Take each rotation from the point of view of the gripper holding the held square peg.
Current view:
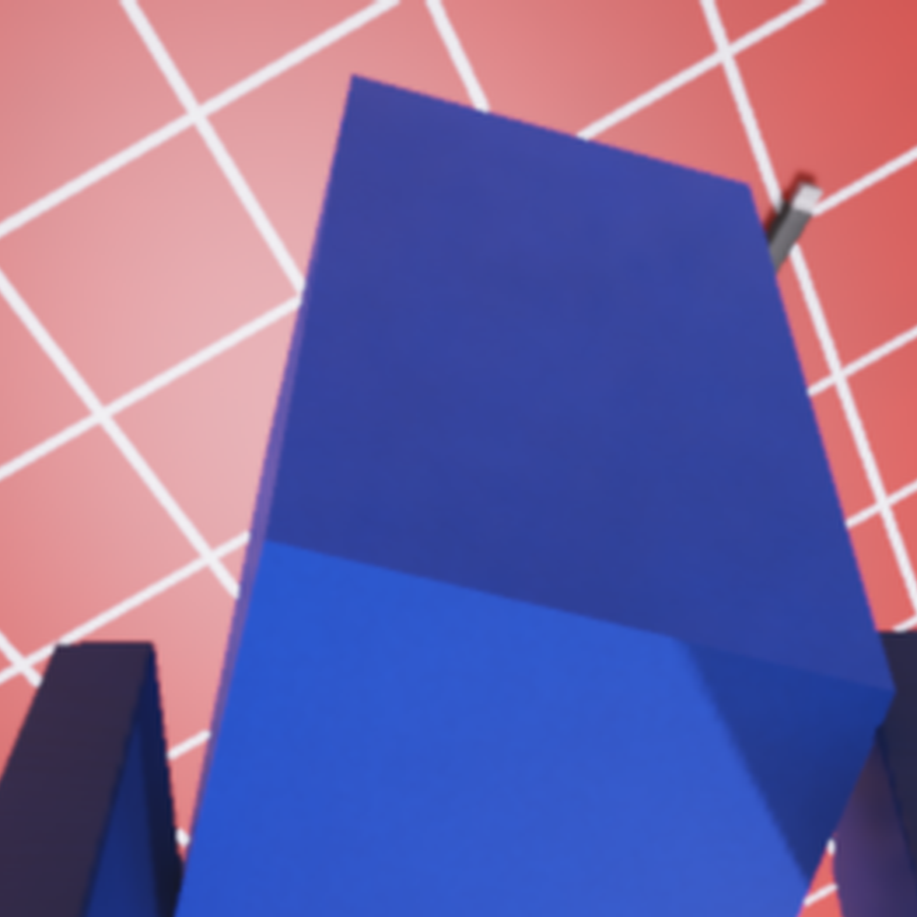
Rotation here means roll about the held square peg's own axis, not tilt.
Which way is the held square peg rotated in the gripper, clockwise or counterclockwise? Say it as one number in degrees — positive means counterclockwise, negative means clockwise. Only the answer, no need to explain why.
-16

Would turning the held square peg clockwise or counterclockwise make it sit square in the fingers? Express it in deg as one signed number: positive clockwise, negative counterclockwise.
-16
